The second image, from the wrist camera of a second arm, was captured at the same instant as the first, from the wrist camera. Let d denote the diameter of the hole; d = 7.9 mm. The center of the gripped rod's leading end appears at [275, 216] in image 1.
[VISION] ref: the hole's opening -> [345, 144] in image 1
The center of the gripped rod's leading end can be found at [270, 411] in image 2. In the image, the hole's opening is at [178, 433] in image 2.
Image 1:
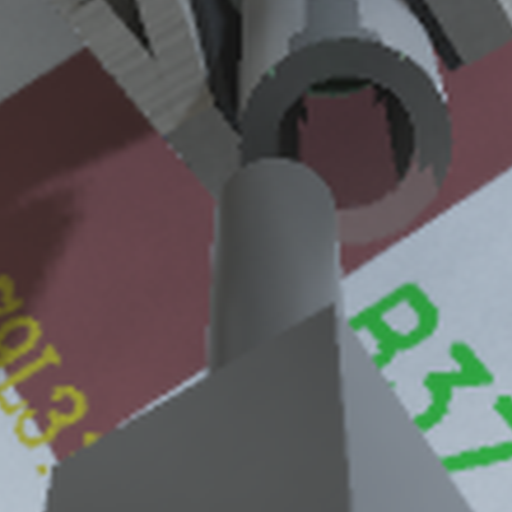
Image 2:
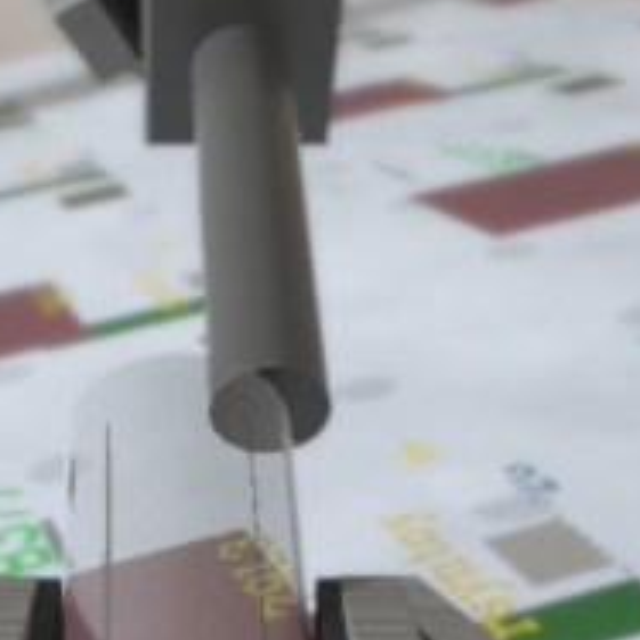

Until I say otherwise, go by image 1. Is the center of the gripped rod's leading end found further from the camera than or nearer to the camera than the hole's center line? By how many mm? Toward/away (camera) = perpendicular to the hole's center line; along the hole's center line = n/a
Further, 3.2 mm
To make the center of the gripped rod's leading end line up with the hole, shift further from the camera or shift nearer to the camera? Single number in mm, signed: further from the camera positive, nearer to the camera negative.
-3.2
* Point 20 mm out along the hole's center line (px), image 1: [361, 280]
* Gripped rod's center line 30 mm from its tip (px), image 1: [279, 463]
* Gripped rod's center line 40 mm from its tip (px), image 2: [236, 18]
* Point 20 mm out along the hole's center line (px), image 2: [171, 203]
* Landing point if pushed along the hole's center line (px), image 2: [273, 442]
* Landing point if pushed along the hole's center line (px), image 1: [275, 201]
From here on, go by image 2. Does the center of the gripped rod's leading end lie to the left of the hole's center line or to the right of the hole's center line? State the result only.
Right
